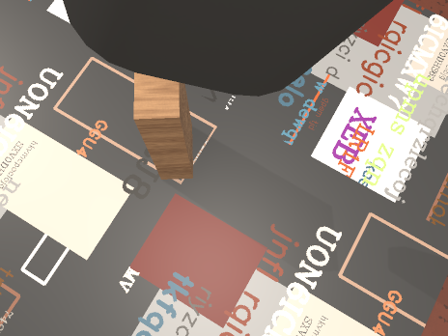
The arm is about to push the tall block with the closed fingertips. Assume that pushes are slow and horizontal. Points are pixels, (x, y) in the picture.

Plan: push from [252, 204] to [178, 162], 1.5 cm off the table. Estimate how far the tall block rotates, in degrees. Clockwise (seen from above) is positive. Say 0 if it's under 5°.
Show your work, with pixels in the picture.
In the picture, it goes mostly left.
The center of mass is at [168, 123]. Projected to the push's height, it's at [175, 145].
The push's line passes below the center of mass.
Pushing left, below the center of mass, turns it clockwise.
Answer: 26
